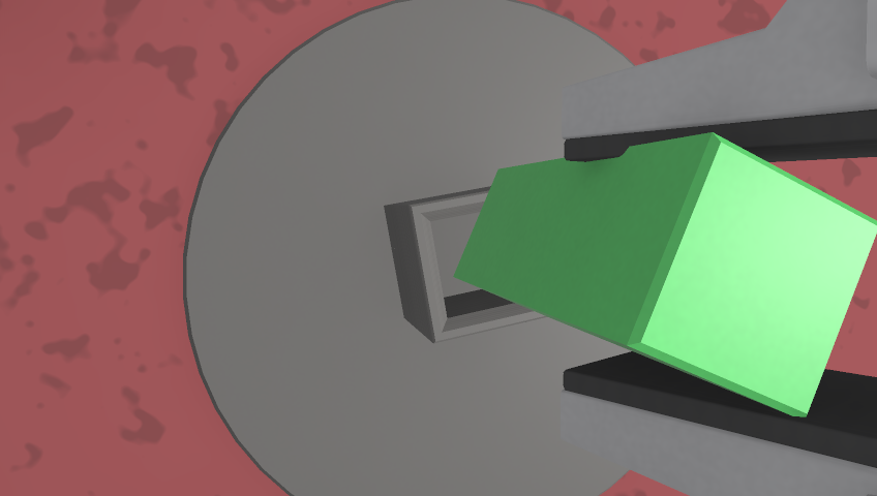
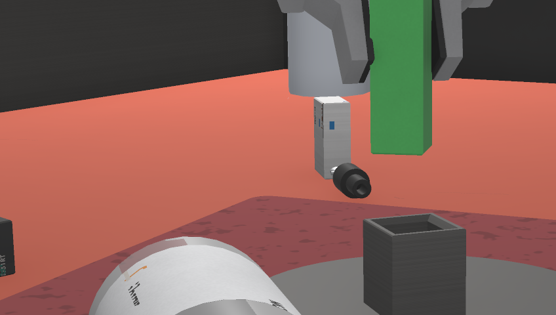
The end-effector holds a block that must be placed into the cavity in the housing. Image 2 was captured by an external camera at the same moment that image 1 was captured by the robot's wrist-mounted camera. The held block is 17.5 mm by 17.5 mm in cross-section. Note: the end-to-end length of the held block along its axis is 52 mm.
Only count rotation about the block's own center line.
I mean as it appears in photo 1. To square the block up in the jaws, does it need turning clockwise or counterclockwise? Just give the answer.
Counterclockwise

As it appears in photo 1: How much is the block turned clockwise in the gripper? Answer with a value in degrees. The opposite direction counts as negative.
+24

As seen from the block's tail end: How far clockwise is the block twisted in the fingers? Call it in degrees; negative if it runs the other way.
+24

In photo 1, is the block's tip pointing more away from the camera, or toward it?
Away
